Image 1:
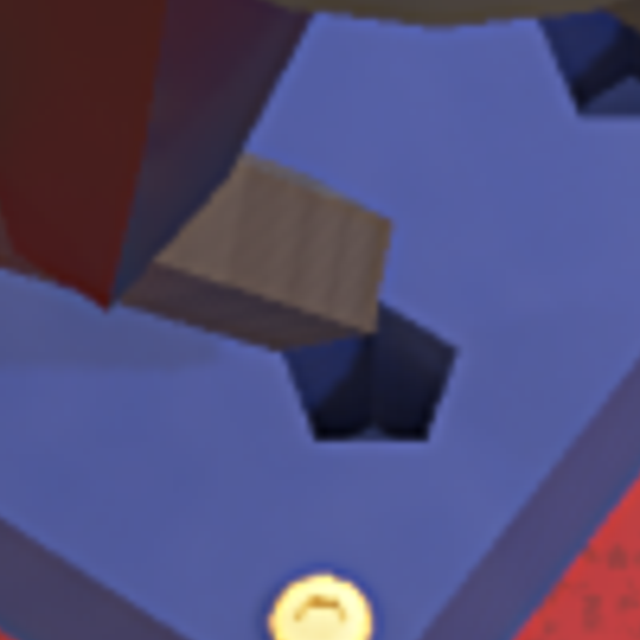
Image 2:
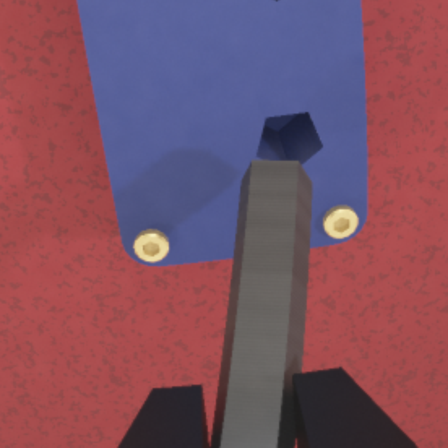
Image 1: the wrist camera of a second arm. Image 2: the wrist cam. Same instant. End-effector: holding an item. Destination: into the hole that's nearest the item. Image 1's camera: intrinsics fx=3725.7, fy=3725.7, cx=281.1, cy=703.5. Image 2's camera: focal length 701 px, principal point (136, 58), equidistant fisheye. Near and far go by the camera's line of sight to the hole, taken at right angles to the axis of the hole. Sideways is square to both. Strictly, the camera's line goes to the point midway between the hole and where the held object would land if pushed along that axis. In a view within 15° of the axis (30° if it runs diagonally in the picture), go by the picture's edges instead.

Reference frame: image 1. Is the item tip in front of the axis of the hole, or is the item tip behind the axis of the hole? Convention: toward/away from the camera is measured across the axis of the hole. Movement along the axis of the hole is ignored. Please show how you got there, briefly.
Image 1: tip at (317, 267), hole at (370, 375)
Image 2: tip at (276, 176), hole at (289, 141)
Let g be the gap along the axis, d the offset away from image 1's camera, and s the offset to the right in image 1
s ≈ -3.3 mm
In image 1 it looks 7.0 mm out along the axis: 0.5 g + 0.87 d + 0.01 s = 7.0
In image 2 it looks 4.5 mm out along the axis: 0.45 g - 0.82 d - 0.35 s = 4.5
Solving: g = 10.8 mm, d = 1.9 mm
So: behind
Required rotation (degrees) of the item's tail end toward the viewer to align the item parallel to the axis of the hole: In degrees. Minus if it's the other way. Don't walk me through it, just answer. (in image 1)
-20
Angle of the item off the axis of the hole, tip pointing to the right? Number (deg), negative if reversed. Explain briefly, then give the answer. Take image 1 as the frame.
Tip at (317, 267)
10 mm back along its center line: (240, 240)
If it were straight, that would be at (314, 183)
The difference has a component of 75.6 px to the left
At about 15.89 px/mm, that's 75.6 / 15.89 = 4.8 mm
Its tail end leans asin(4.8 / 10) = 29° that way, so its tip points to the right
So: +29
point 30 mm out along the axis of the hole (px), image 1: (366, 125)
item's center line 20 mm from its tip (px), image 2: (267, 293)
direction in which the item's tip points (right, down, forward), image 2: [0.16, -0.78, 0.61]
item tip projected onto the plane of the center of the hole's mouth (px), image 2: (268, 147)
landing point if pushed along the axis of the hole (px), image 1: (320, 352)
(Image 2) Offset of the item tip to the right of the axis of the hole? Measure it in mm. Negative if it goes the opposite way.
-3.8
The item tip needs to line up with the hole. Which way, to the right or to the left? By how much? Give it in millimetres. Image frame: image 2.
3.8 mm right
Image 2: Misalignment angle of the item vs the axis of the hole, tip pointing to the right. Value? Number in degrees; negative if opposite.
+18
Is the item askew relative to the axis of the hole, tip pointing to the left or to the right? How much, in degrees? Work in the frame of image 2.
18° right
